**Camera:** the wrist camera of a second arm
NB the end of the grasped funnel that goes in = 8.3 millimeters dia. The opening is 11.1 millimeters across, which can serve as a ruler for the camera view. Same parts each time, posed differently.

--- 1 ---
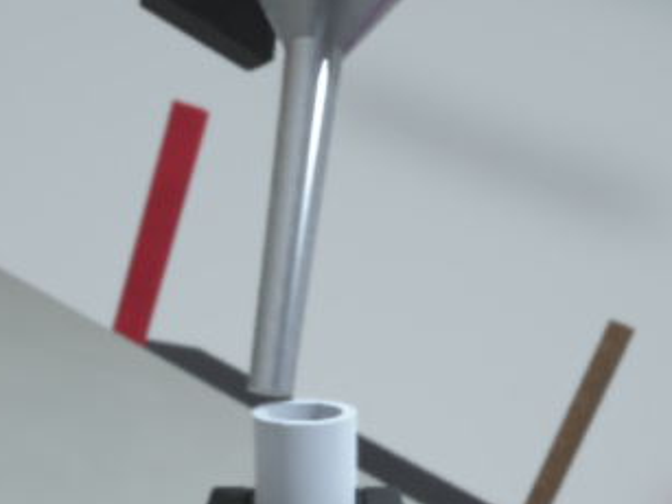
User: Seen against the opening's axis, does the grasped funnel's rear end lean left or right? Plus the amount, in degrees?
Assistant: right, 8 degrees
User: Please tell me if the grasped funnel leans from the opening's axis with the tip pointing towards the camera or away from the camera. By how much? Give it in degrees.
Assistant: towards, 20 degrees
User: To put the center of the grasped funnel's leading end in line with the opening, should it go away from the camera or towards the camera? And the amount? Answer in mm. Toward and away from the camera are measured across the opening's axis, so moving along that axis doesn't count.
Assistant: towards, 6 mm
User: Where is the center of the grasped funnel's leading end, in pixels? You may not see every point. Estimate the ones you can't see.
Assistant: [270, 392]
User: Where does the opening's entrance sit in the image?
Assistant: [304, 411]
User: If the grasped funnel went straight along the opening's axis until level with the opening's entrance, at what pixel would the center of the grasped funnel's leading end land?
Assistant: [270, 403]

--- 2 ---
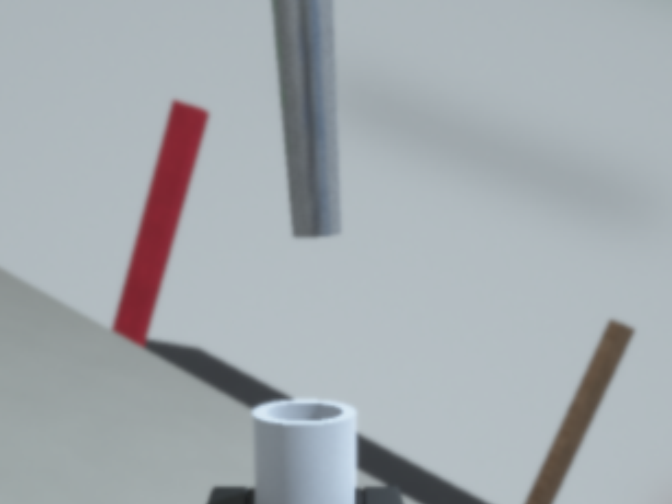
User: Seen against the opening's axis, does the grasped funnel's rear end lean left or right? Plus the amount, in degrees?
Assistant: left, 4 degrees
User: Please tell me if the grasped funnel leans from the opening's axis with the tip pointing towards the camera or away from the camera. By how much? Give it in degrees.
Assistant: away, 4 degrees
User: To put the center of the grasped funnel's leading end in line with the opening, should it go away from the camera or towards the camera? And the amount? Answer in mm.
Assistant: towards, 4 mm
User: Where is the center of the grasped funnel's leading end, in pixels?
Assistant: [317, 234]
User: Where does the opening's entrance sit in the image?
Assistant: [304, 411]
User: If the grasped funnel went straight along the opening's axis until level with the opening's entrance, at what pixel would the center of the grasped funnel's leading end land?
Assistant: [317, 404]

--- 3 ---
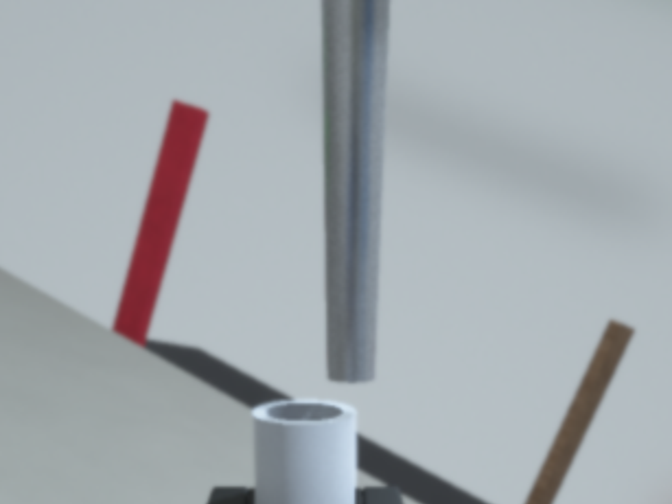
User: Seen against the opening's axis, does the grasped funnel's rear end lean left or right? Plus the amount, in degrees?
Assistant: 0 degrees
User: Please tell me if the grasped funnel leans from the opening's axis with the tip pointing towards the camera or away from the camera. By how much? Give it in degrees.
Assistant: 0 degrees
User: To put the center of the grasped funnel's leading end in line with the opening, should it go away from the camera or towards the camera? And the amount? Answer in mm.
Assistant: 0 mm
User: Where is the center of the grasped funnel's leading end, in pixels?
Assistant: [350, 378]
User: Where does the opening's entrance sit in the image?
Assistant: [304, 411]
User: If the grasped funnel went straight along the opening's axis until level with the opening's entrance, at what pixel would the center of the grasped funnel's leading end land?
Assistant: [350, 412]

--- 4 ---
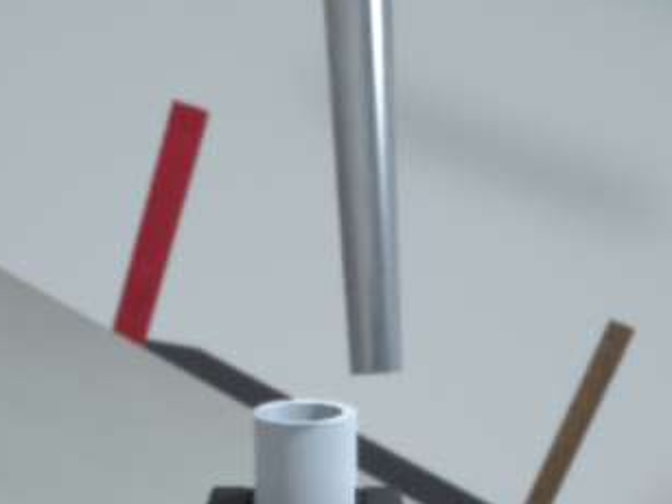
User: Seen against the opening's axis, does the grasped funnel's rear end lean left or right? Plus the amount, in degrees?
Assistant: left, 4 degrees
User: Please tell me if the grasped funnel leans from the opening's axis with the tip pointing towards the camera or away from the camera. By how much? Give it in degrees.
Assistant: towards, 12 degrees
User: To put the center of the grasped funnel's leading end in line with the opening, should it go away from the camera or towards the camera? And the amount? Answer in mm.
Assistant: away, 9 mm
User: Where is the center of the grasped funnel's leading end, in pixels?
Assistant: [376, 373]
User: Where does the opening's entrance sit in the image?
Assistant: [304, 411]
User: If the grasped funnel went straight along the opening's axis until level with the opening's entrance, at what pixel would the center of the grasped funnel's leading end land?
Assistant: [375, 428]

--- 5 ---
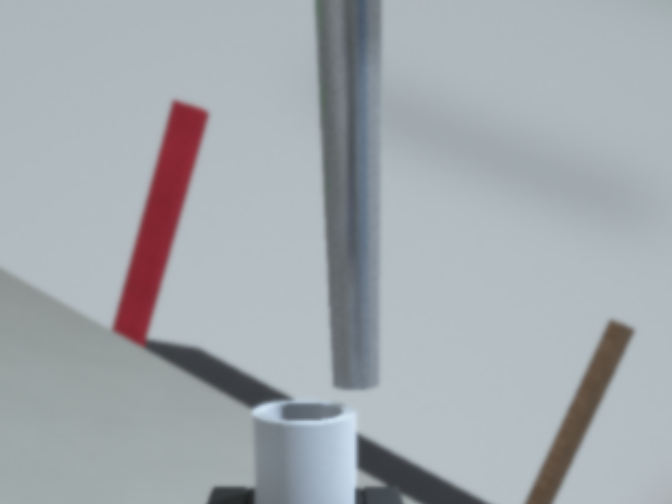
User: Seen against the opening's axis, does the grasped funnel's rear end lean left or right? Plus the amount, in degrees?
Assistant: left, 2 degrees
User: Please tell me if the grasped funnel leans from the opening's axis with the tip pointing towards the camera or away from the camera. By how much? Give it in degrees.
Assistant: away, 1 degree
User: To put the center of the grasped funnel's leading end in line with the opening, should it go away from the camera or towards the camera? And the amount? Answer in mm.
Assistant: towards, 3 mm
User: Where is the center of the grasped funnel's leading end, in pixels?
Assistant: [356, 384]
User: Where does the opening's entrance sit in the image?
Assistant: [304, 411]
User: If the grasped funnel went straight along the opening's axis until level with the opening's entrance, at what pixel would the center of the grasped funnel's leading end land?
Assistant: [355, 406]

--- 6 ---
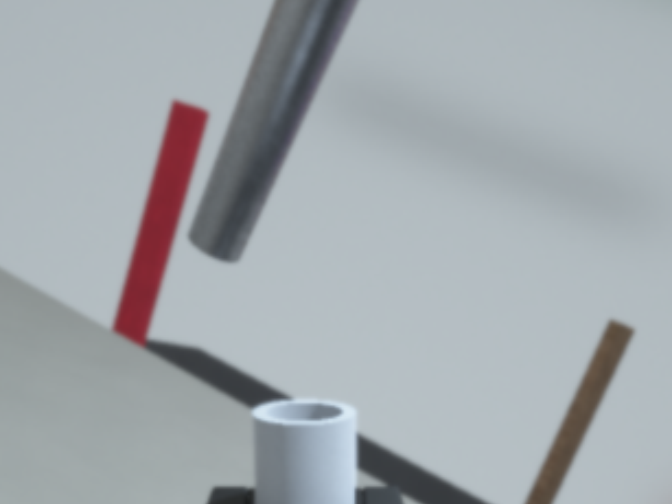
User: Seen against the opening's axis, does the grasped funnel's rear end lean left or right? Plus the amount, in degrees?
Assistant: right, 25 degrees
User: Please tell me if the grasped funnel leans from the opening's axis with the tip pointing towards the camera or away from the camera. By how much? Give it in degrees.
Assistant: away, 20 degrees
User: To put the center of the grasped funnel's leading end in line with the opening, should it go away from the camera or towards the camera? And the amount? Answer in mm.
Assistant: away, 11 mm
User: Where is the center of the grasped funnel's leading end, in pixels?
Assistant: [214, 246]
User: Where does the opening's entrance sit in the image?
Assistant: [304, 411]
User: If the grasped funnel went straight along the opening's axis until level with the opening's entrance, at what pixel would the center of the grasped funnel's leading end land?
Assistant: [223, 433]

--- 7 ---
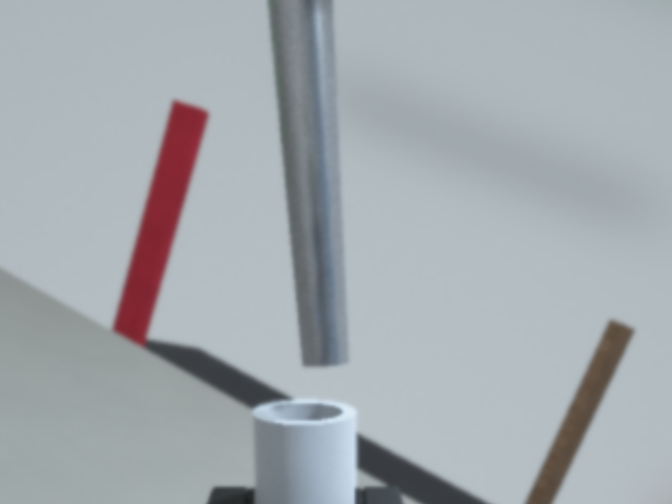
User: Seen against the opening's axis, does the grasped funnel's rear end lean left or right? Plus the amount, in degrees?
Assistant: left, 4 degrees
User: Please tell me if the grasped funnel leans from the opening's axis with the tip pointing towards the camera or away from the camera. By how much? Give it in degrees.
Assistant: towards, 4 degrees
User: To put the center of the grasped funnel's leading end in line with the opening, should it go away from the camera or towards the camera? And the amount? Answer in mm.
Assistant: towards, 2 mm
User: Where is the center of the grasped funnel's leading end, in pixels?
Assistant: [325, 364]
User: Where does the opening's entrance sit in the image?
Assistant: [304, 411]
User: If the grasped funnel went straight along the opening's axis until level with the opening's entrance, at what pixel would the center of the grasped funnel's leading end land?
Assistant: [325, 408]

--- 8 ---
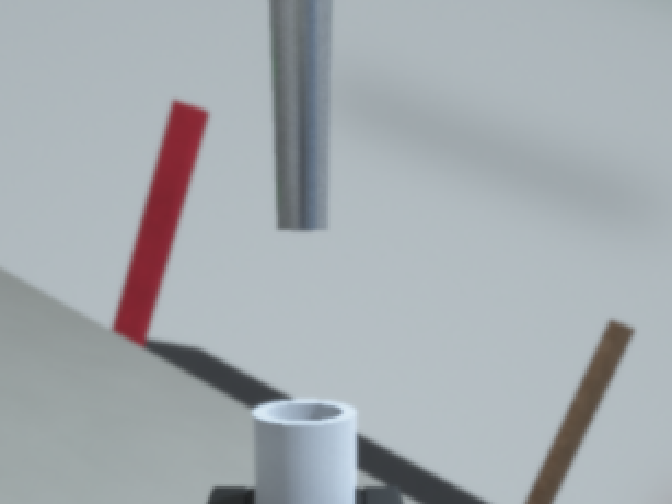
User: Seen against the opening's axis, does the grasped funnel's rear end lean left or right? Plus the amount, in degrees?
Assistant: 0 degrees
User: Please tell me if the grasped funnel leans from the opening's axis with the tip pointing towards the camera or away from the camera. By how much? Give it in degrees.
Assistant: 0 degrees
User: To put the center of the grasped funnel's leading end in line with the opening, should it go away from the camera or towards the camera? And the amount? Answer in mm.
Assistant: 0 mm
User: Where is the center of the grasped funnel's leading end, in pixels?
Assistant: [302, 229]
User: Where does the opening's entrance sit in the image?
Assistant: [304, 411]
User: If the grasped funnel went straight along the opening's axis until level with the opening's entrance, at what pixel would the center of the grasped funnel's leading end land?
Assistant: [304, 411]
